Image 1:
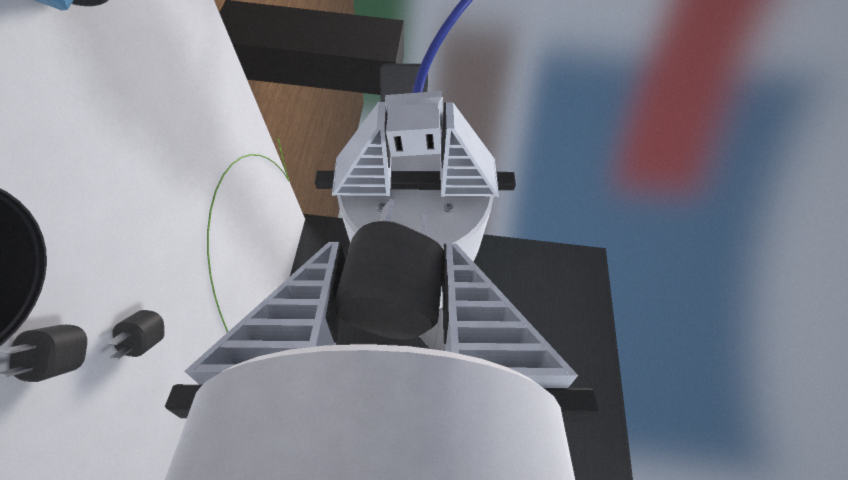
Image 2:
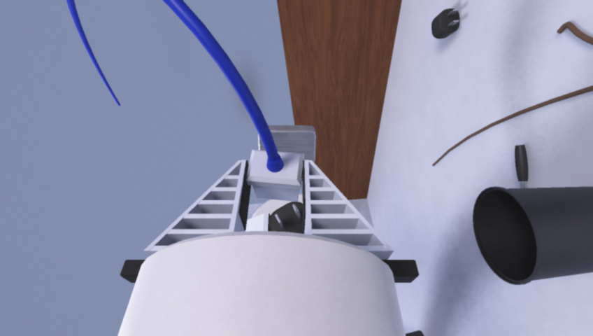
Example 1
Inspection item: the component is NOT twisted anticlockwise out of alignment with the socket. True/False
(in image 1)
True
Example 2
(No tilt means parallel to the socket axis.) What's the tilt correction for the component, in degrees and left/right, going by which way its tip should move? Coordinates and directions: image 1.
6° left
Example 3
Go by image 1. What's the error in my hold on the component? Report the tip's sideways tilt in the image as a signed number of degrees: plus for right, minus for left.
6°
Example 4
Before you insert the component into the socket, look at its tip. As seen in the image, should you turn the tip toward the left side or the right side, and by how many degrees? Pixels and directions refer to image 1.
The left side, 6 degrees
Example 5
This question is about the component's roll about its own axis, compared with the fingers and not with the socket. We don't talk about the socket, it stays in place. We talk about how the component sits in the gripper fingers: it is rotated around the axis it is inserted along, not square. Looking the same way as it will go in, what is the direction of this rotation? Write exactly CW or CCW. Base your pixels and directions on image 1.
CW
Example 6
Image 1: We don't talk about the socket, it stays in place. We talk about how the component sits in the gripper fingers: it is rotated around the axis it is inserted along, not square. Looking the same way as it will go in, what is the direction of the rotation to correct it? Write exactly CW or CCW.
CCW
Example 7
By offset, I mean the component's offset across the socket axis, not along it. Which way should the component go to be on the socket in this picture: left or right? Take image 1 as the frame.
right
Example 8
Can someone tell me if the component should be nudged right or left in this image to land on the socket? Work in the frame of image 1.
It should be nudged right.
